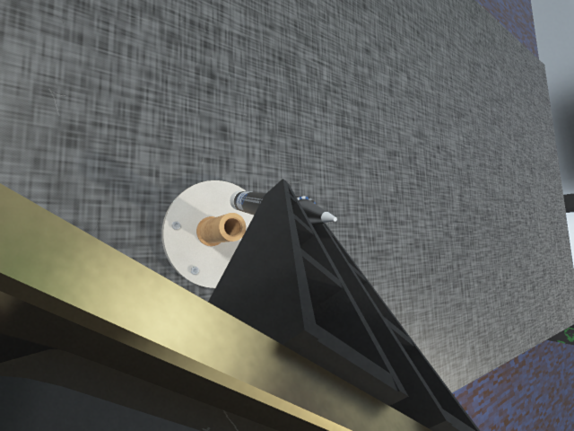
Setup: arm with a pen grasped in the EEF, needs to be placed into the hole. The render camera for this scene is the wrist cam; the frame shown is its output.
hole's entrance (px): (233, 226)
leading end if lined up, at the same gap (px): (251, 223)
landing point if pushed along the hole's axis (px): (221, 207)
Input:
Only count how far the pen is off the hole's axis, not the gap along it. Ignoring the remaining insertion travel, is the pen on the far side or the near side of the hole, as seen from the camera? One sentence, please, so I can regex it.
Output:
It is on the near side.
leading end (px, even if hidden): (238, 200)
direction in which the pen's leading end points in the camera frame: [-0.42, -0.10, 0.90]
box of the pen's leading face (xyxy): [231, 192, 246, 208]
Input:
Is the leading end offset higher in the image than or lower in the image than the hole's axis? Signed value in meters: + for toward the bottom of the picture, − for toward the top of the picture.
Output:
-0.014
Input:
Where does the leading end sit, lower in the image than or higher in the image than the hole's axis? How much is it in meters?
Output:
higher, 0.014 m
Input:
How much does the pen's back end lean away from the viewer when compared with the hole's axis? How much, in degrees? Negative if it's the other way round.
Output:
-12
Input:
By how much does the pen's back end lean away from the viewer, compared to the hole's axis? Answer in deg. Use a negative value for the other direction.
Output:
-12
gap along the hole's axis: 0.026 m
